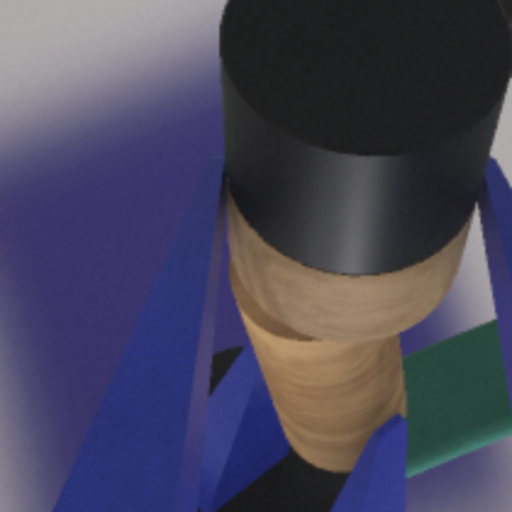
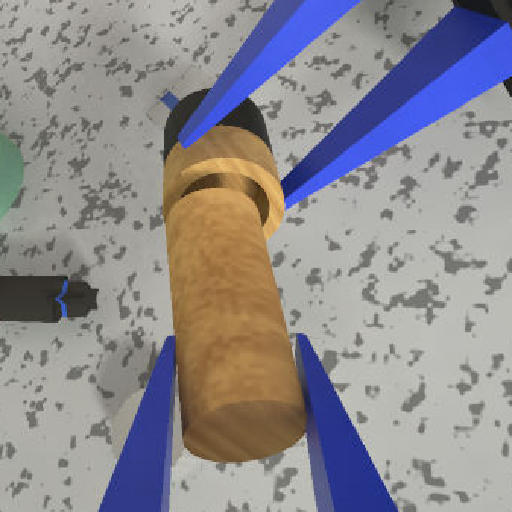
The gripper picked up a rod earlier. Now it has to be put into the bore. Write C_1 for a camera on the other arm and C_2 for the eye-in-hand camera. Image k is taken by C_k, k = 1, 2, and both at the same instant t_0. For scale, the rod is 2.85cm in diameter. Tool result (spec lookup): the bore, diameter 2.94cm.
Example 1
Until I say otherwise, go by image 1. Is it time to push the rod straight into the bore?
No. Swing the rod's back end 7.9° to the left and 2.7° toward the viewer, pivoting on its leading end. Shift the rod 5.8 mm to the right. Then slide it straight in.
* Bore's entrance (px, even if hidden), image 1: (345, 229)
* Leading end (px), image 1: (309, 260)
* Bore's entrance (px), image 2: (223, 210)
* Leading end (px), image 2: (212, 223)
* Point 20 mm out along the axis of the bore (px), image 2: (228, 250)
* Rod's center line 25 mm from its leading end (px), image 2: (223, 287)
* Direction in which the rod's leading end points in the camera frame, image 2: [-0.13, -0.69, 0.71]
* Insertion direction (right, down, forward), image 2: [-0.07, -0.59, 0.80]
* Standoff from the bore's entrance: 11.9 mm
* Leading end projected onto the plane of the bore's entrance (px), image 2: (210, 200)
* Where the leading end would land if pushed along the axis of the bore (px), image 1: (311, 224)
